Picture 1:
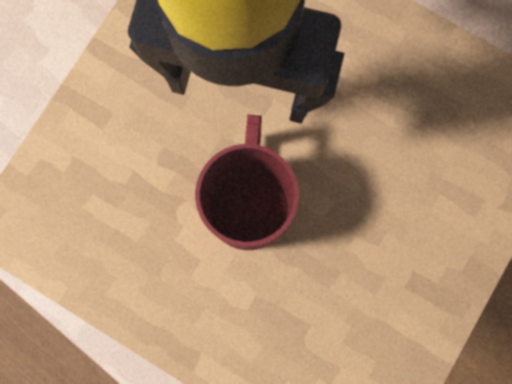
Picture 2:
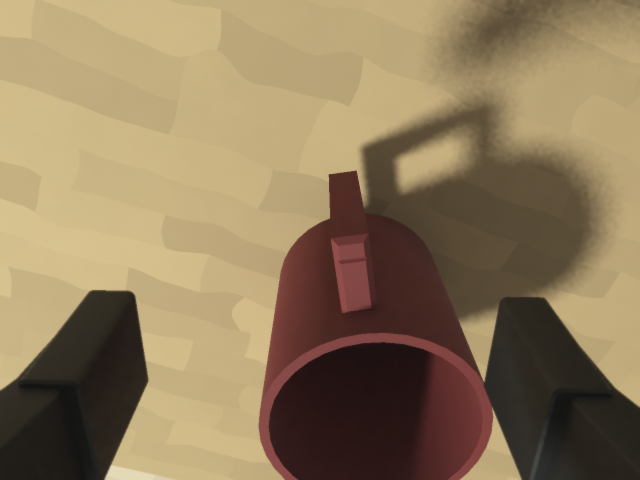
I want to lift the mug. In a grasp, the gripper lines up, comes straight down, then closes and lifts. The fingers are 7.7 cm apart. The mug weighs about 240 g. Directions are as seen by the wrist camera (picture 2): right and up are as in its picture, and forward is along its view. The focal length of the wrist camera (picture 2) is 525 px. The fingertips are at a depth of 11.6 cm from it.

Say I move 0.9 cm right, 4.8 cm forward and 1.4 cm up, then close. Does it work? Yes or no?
No

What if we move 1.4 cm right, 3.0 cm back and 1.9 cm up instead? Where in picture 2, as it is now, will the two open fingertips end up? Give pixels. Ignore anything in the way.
(167, 258) and (637, 266)

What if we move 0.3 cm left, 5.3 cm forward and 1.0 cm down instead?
(189, 339) and (427, 343)
